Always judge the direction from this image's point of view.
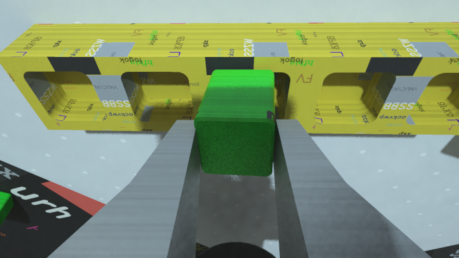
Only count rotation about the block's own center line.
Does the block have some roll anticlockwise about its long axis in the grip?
yes

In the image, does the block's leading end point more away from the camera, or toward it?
away
